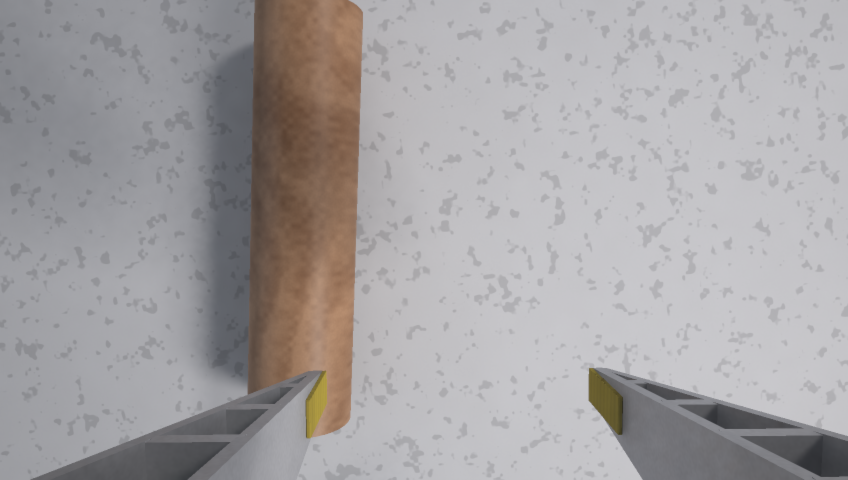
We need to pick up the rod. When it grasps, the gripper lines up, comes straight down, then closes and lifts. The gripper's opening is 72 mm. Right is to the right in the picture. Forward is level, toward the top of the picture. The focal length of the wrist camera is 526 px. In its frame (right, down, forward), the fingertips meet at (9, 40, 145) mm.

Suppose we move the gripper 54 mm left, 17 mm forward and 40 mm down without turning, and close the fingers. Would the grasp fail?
Yes.
